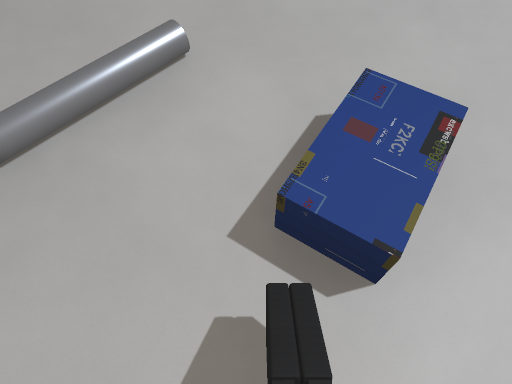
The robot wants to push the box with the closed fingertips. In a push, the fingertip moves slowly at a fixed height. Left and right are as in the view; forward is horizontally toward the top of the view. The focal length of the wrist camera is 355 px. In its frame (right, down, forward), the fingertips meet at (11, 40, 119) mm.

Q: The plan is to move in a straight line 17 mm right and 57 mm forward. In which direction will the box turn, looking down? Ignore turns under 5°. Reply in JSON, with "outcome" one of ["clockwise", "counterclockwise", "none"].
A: {"outcome": "clockwise"}
